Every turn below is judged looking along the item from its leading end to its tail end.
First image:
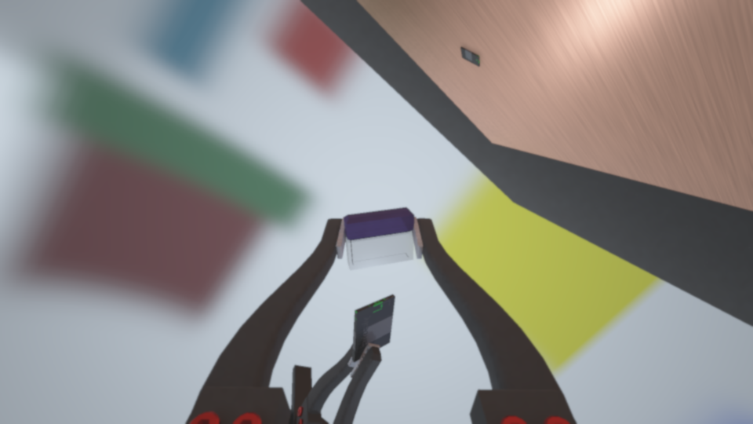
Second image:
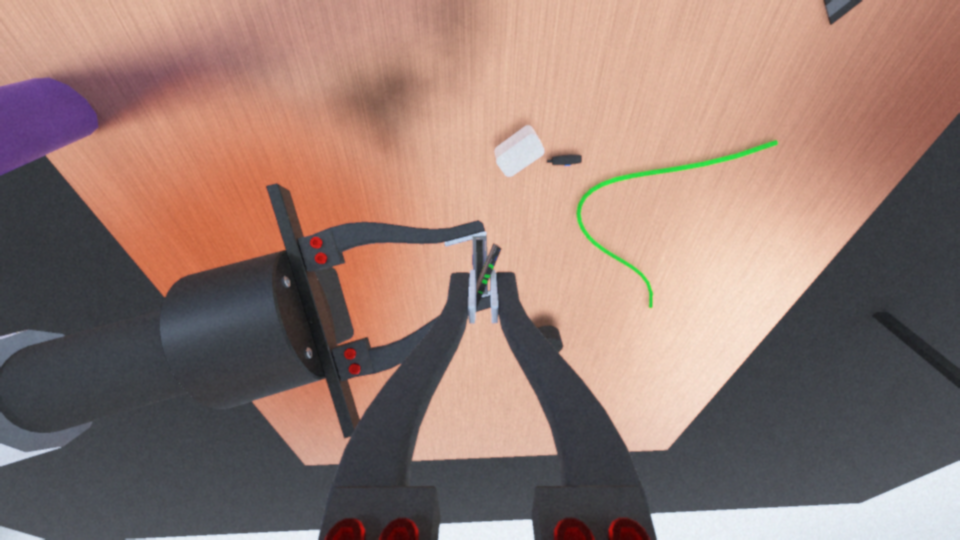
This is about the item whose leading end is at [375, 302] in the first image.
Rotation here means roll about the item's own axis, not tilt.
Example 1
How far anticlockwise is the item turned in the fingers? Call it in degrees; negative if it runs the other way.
23
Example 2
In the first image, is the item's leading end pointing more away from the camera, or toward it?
toward
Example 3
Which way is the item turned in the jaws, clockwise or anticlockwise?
anticlockwise
